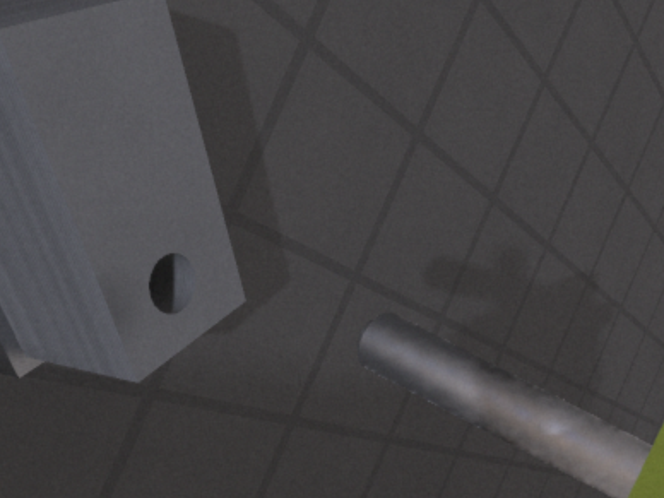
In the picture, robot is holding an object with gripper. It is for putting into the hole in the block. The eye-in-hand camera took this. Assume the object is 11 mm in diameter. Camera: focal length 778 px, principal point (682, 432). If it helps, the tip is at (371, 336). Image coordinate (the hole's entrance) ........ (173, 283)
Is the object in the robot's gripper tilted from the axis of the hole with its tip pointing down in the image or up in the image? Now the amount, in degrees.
up, 14°
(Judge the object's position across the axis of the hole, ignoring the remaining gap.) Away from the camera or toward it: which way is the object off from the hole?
toward
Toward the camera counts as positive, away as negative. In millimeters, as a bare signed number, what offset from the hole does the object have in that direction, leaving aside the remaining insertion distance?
3.9
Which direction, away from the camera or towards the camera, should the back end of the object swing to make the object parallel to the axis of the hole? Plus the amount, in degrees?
away, 4°
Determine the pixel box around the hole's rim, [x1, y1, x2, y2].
[149, 253, 195, 314]
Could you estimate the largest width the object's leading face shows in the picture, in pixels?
42 px
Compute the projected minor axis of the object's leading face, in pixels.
23 px
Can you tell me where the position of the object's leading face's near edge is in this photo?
(359, 333)
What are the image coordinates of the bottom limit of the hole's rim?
(167, 314)
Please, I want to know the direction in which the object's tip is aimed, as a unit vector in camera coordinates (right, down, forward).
[-0.88, -0.45, 0.13]
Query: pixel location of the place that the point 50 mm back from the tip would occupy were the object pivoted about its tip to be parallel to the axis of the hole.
(641, 395)
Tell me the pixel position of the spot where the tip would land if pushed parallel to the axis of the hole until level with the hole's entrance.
(156, 288)
